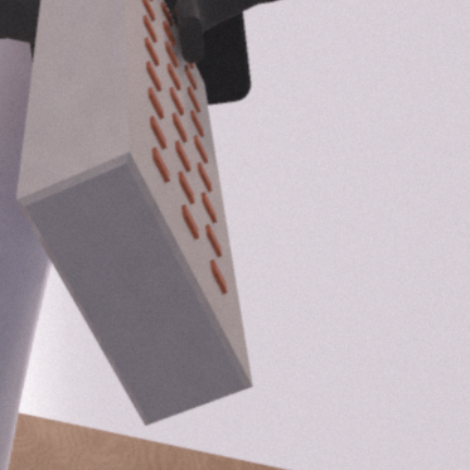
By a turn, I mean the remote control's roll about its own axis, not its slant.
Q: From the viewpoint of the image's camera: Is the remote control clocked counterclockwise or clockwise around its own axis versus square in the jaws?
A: counterclockwise
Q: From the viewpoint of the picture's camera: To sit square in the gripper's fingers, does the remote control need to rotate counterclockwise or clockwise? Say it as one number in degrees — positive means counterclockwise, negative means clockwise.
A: -18
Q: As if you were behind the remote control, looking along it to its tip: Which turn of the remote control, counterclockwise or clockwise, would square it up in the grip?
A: counterclockwise
